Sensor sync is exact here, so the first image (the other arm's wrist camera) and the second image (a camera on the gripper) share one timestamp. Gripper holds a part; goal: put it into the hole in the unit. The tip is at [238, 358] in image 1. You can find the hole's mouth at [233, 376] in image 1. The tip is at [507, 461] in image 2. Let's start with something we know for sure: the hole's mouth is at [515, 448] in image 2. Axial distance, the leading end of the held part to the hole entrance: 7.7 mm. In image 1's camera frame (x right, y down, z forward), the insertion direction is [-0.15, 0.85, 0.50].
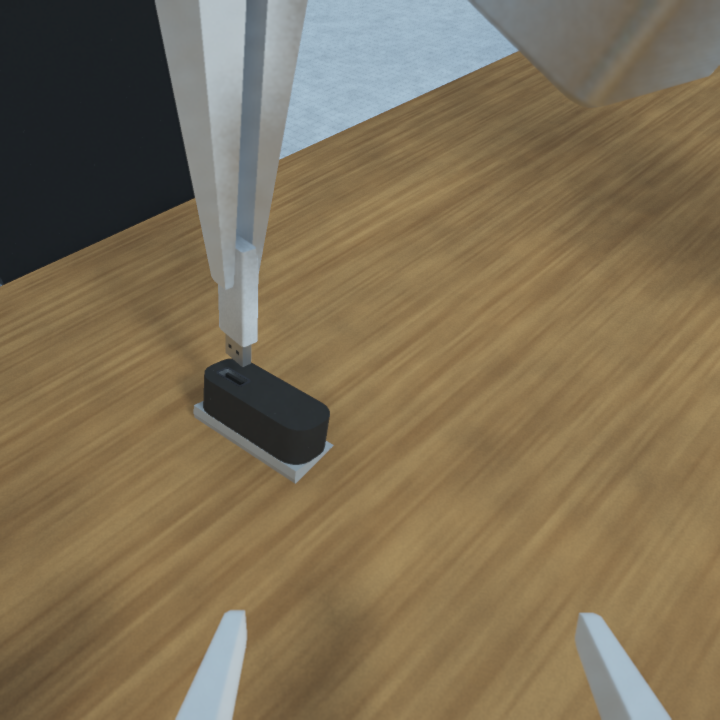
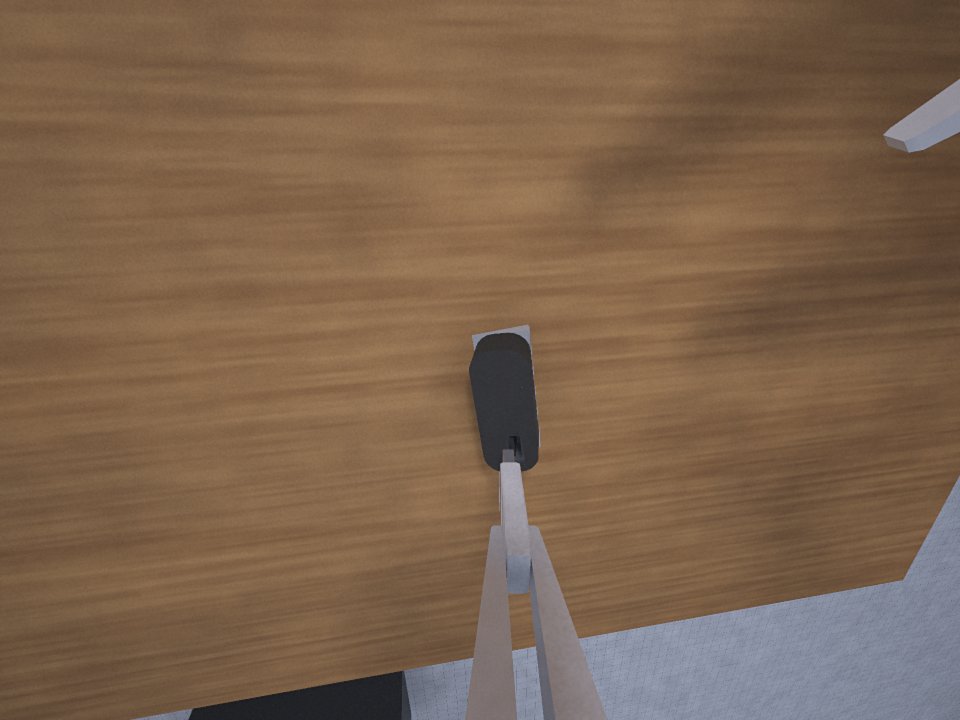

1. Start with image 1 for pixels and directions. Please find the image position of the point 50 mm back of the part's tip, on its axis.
[237, 251]
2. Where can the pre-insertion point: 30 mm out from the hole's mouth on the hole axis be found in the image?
[237, 312]
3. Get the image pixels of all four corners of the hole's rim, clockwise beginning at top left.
[218, 372], [227, 368], [248, 381], [239, 385]
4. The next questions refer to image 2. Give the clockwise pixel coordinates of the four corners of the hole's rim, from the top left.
[507, 436], [519, 435], [522, 460], [510, 460]
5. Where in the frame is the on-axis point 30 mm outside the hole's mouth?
[510, 500]
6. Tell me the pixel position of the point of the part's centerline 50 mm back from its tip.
[517, 563]
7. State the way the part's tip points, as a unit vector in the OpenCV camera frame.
[0.00, -0.38, 0.92]
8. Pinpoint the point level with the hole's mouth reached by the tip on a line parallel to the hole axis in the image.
[508, 449]
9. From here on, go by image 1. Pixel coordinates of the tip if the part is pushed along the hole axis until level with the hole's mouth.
[237, 373]
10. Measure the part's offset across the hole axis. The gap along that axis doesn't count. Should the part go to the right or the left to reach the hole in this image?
The left
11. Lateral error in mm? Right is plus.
2 mm
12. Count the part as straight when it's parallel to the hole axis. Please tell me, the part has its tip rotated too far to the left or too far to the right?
Too far to the right.
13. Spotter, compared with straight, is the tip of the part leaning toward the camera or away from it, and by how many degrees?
Away from the camera, 8°
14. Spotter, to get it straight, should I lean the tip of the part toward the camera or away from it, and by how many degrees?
Toward the camera, 8°
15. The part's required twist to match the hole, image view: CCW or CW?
CCW
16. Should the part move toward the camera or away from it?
toward
